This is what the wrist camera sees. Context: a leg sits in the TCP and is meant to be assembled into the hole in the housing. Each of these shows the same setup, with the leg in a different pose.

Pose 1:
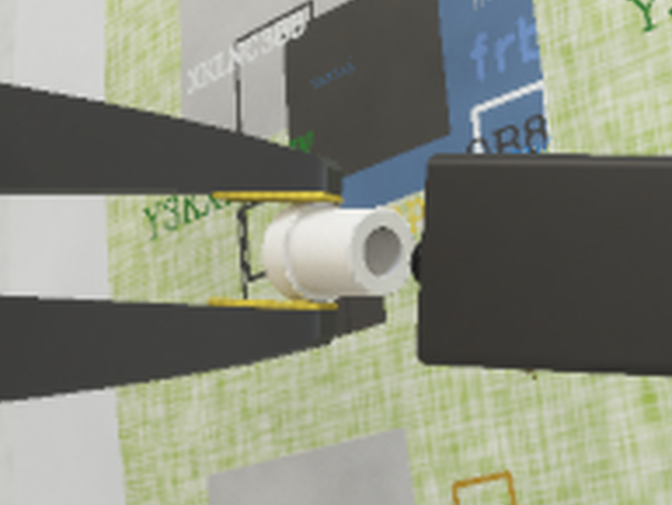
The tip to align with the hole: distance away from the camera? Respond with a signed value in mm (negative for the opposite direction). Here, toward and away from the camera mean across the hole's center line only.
1.9
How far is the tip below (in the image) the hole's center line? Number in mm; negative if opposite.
1.7
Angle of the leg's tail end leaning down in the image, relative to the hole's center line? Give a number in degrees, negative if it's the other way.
1

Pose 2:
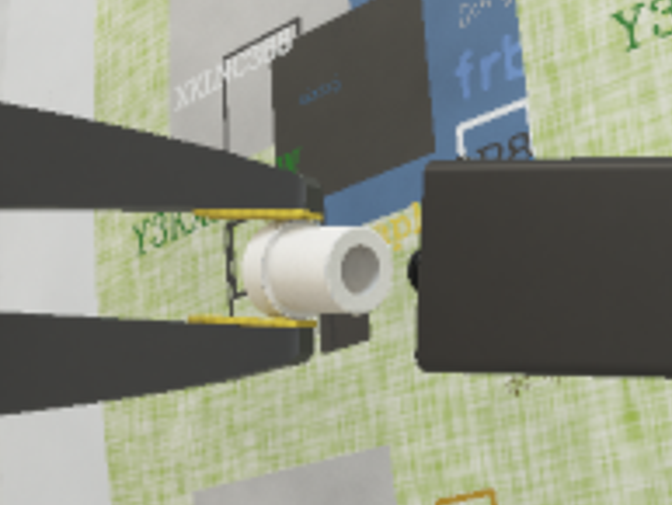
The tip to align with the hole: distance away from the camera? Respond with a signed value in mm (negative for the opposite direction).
0.0
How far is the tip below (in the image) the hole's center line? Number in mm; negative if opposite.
0.0
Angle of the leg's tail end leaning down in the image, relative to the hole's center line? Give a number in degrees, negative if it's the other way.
0

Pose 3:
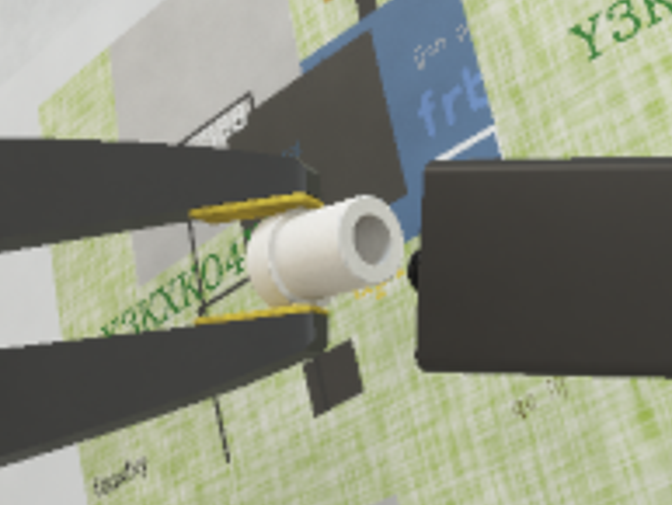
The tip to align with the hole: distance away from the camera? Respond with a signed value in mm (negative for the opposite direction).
0.0
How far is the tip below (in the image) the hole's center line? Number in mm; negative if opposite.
7.0
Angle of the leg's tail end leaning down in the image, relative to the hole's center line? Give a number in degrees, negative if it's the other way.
9

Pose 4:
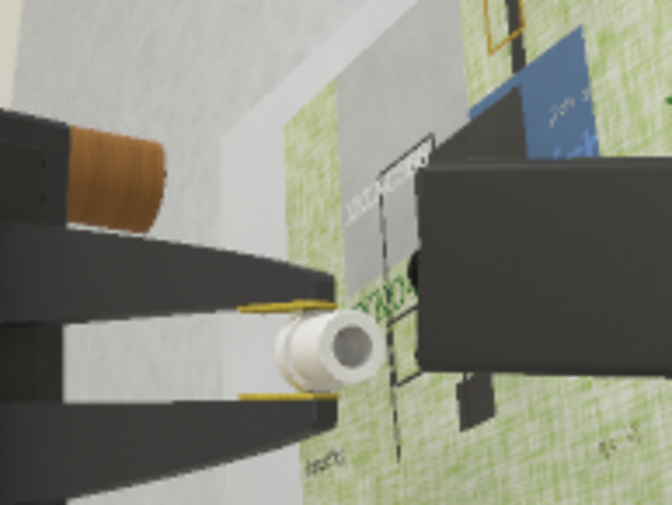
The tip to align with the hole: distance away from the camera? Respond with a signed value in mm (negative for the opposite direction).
7.3
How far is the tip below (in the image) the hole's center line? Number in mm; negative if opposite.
-11.1
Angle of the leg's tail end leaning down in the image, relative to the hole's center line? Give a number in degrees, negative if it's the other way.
8

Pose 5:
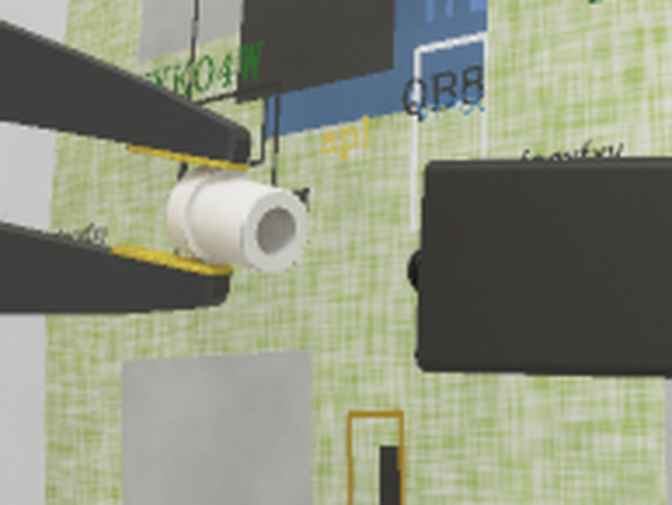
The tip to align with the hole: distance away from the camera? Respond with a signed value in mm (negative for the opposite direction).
-6.8
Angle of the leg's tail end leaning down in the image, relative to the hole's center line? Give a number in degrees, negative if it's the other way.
-10

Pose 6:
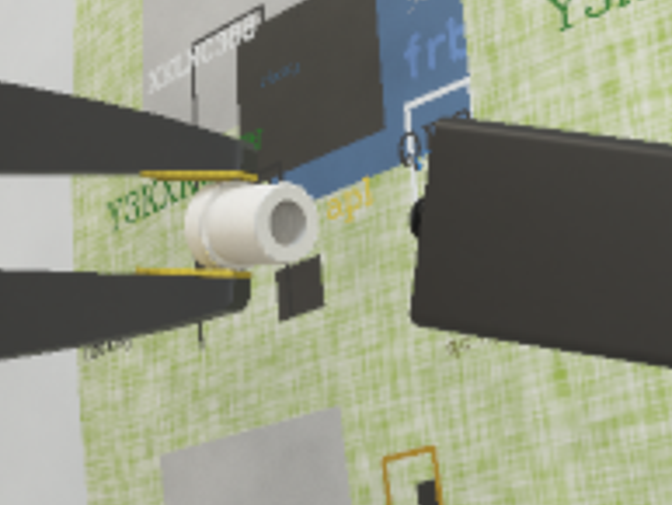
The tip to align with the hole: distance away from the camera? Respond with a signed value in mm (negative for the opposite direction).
2.9
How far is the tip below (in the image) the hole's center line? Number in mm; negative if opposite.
0.1
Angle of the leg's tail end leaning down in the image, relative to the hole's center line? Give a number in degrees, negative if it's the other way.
7

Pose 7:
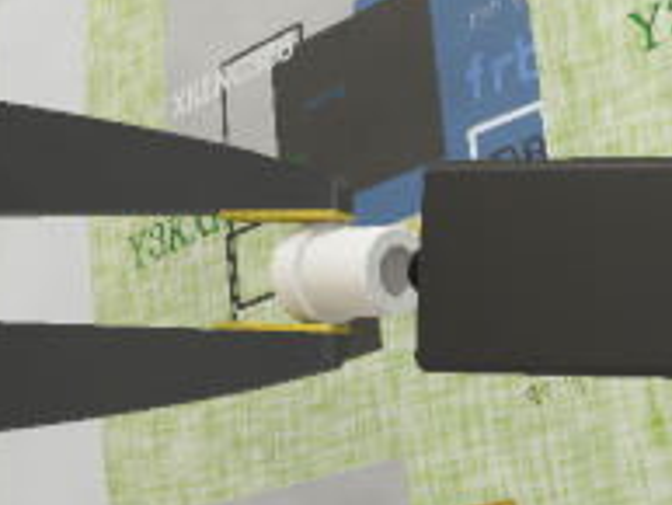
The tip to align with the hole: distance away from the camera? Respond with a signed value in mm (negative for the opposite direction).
0.0
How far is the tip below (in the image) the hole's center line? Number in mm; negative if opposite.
-0.1
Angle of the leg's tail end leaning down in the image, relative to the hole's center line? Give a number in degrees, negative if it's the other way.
1

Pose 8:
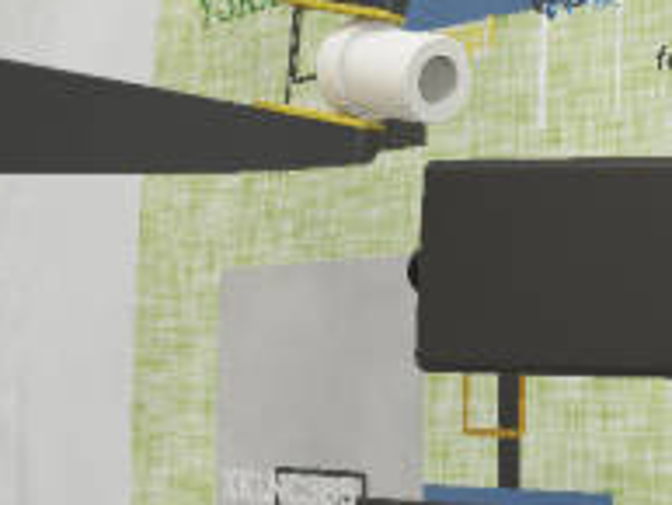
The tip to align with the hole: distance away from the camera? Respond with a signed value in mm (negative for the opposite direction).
1.5
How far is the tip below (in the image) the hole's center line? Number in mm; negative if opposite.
30.9
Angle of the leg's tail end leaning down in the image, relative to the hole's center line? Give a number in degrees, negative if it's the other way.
-12
